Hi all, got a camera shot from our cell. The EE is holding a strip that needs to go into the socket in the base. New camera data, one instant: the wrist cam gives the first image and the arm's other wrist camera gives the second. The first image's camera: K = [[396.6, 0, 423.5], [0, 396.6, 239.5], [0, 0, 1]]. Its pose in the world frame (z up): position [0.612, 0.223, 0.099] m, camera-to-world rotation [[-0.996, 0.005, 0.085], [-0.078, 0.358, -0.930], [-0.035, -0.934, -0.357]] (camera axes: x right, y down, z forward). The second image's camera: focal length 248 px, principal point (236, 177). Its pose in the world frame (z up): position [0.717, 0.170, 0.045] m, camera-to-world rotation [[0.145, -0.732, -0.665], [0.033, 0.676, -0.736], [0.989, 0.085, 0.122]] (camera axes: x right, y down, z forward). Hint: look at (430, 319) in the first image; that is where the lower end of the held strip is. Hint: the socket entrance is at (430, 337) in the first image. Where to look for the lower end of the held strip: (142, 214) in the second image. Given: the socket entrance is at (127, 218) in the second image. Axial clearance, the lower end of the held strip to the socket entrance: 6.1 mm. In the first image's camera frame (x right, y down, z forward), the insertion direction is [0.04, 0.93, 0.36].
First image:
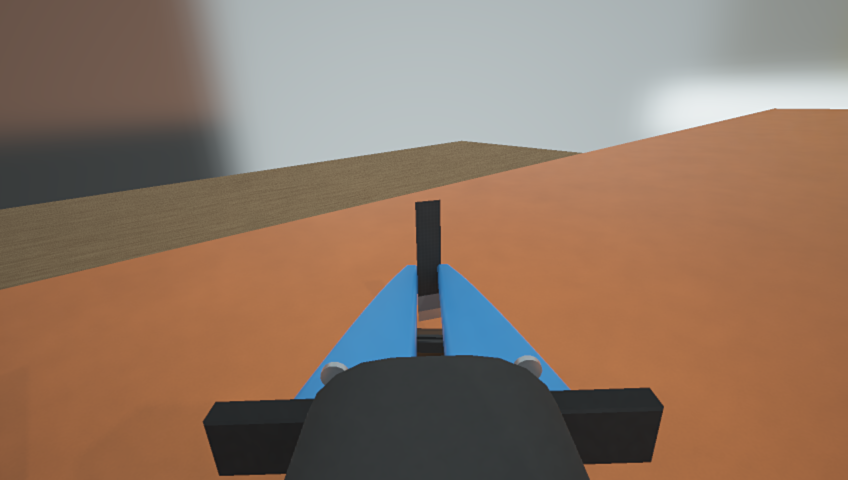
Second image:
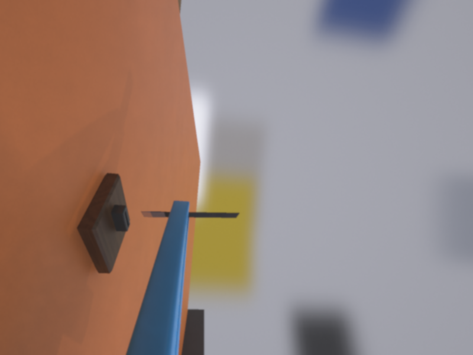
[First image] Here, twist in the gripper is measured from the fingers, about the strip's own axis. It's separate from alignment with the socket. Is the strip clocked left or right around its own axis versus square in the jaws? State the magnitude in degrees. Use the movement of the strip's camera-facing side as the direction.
19° right
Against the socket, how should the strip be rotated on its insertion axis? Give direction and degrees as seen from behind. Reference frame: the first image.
Clockwise 24°
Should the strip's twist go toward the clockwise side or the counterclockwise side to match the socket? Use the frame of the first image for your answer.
clockwise
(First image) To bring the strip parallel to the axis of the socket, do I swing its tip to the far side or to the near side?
Far side
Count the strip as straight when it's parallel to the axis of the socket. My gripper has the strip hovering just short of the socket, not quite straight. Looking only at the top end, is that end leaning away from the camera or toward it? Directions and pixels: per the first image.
Away from the camera.
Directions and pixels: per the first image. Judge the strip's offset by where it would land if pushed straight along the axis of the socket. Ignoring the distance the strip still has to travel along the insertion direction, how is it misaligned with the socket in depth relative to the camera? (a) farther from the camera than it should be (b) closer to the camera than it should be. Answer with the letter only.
a
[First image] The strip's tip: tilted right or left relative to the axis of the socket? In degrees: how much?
1° left
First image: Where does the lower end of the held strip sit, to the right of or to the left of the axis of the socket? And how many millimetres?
0.1 mm right
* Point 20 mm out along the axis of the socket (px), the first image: (428, 290)
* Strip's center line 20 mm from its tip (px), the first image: (429, 269)
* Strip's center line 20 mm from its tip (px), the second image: (186, 214)
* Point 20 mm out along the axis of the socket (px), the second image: (172, 221)
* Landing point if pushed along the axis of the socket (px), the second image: (128, 213)
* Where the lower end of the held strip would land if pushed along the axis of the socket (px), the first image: (430, 332)
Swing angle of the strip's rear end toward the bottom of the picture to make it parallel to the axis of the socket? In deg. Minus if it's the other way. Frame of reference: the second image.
+3
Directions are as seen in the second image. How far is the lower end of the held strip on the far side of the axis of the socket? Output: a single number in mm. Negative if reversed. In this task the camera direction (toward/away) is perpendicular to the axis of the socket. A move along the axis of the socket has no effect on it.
+1.8
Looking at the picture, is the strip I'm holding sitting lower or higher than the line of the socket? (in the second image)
higher
